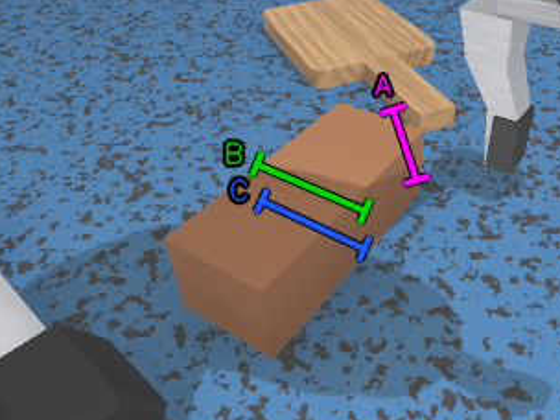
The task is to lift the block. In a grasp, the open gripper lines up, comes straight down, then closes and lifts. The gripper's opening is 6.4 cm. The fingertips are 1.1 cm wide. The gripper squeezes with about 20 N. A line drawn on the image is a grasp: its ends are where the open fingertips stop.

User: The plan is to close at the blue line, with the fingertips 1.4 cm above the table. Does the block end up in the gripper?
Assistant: Yes.
